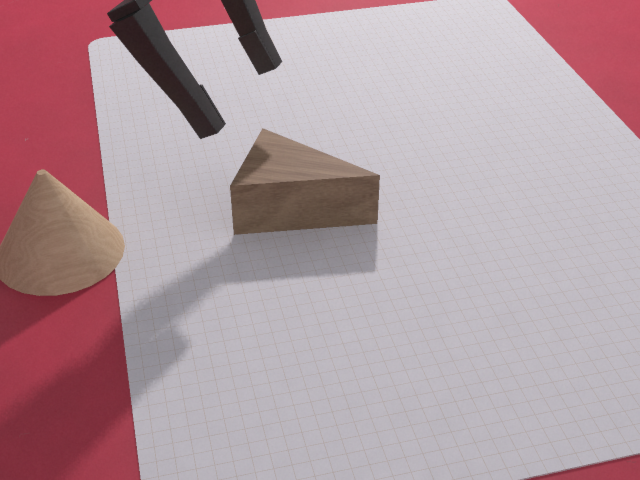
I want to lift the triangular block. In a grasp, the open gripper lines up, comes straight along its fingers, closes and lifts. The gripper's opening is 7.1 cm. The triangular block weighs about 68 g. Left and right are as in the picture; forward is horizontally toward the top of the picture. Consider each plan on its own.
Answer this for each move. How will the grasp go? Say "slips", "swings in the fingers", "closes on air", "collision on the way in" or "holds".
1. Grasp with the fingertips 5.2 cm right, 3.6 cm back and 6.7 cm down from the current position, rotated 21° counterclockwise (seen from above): collision on the way in
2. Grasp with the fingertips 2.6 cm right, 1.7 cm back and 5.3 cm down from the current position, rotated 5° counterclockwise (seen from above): holds
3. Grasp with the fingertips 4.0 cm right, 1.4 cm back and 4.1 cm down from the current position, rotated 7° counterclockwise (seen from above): holds
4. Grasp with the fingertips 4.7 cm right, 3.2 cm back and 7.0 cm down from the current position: holds
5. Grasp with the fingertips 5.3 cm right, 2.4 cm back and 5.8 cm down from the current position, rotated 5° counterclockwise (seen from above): holds
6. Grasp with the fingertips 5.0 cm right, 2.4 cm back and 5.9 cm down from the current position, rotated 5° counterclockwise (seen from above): holds
